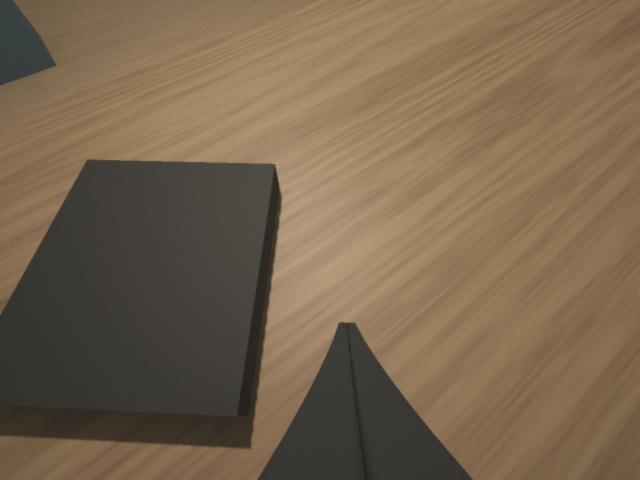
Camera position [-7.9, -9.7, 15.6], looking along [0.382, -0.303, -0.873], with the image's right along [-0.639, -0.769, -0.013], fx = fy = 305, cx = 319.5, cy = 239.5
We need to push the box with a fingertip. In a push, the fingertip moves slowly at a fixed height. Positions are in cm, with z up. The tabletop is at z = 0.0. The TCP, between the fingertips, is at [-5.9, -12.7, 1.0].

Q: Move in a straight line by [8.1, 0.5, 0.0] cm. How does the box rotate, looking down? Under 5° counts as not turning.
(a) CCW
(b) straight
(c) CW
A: a

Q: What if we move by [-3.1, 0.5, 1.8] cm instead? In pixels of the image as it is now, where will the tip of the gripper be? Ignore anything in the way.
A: [396, 388]
